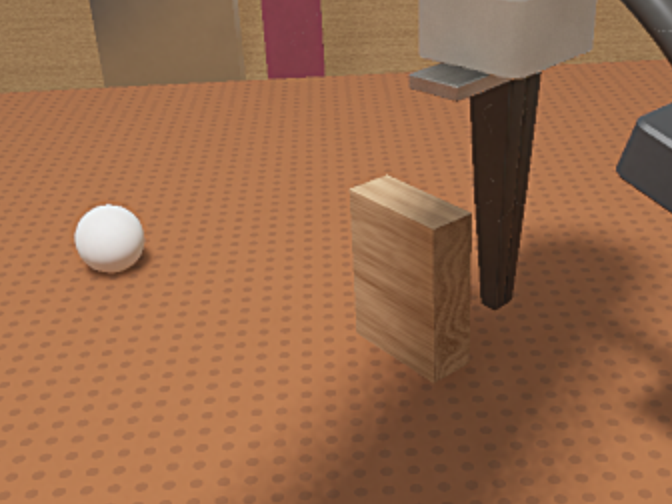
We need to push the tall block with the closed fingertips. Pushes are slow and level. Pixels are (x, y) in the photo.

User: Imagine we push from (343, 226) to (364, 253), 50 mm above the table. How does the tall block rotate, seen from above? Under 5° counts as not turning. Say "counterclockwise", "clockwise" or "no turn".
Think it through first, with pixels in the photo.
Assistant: In the photo, it goes mostly down.
The center of mass is at (410, 277). Projected to the push's height, it's at (409, 261).
The push's line passes left of the center of mass.
Pushing down, left of the center of mass, turns it counterclockwise.
Answer: counterclockwise
